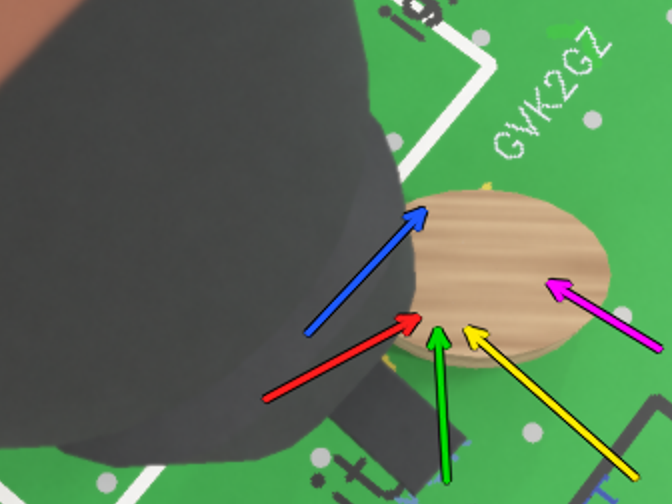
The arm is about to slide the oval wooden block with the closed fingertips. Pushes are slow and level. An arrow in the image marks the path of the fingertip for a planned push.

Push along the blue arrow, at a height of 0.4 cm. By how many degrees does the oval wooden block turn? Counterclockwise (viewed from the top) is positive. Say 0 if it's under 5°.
-44
